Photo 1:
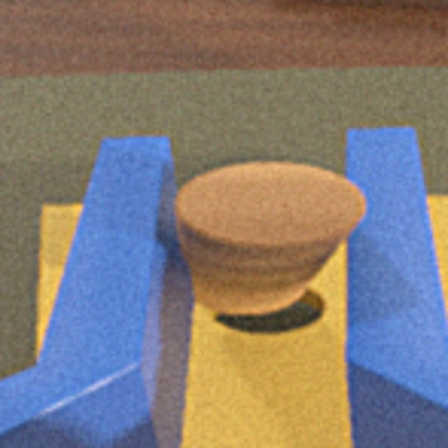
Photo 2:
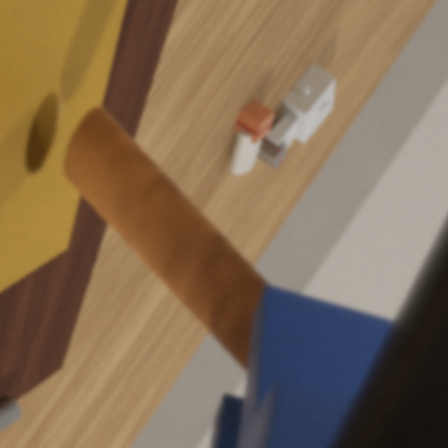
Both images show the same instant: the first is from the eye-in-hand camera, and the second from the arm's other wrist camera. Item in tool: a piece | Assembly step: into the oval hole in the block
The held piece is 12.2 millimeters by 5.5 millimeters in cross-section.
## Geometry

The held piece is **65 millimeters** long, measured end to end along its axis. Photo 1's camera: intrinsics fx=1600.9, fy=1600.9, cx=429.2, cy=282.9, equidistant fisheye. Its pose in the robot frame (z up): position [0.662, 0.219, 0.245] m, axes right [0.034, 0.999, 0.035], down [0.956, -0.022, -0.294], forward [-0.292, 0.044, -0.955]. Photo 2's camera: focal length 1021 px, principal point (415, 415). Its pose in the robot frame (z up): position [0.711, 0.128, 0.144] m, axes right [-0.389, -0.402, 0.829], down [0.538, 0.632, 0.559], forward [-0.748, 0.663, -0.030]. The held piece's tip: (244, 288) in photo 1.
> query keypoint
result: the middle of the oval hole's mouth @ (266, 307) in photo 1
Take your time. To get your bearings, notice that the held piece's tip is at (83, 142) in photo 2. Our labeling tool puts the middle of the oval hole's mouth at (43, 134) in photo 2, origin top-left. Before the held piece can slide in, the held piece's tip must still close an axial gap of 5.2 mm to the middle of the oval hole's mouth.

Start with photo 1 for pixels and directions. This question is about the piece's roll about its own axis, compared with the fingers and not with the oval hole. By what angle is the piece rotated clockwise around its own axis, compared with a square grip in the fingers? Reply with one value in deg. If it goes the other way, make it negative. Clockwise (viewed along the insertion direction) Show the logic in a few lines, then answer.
Across its leading end, its midline runs from (186, 288) to (301, 288)
Square in the fingers, that would run from (186, 289) to (301, 287)
So it's rolled about 1° clockwise
Answer: 1
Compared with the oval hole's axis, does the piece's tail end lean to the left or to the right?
right
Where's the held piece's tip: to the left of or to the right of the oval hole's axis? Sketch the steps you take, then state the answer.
Leading end at (244, 288), oval hole at (266, 307)
Gap along the axis ≈ 5.2 mm
Pushed straight in, it lands at (248, 302)
Its miss has a component of 16.9 px to the left
Scale that way ≈ 9.37 px/mm
Offset = 16.9 / 9.37 = 1.8 mm
Answer: left
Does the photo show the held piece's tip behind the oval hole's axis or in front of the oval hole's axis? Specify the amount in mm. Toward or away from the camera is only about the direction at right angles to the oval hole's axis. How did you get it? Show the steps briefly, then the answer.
Photo 1: leading end at (244, 288), oval hole at (266, 307)
Photo 2: leading end at (83, 142), oval hole at (43, 134)
Let g be the gap along the axis, d the offset away from photo 1's camera, and s the offset to the right in photo 1
s ≈ -1.8 mm
In photo 1 it looks 2.4 mm out along the axis: 0.29 g + 0.96 d + 0.02 s = 2.4
In photo 2 it looks 4.3 mm out along the axis: 0.9 g + 0.27 d + 0.35 s = 4.3
Solving: g = 5.2 mm, d = 1.0 mm
Answer: behind, 1.0 mm
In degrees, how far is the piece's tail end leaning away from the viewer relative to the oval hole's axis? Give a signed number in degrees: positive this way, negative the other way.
-13
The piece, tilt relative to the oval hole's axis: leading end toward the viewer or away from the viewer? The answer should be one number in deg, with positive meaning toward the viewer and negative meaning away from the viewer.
-13
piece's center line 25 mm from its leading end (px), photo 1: (251, 265)
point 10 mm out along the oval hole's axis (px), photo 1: (260, 279)
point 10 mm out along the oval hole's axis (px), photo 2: (108, 177)
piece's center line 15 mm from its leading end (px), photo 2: (161, 226)
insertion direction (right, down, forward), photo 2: [-0.83, -0.56, 0.03]
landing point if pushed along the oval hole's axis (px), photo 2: (49, 119)
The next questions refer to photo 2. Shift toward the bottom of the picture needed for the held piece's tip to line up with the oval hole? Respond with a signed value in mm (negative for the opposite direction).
1.9
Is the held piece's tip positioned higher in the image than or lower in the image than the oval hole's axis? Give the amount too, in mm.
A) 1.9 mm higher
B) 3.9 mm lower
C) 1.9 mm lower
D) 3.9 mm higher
A
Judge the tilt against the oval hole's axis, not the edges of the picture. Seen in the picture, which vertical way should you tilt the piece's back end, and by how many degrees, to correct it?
Up, 12°
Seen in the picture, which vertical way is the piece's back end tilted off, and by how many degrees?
Down, 12°
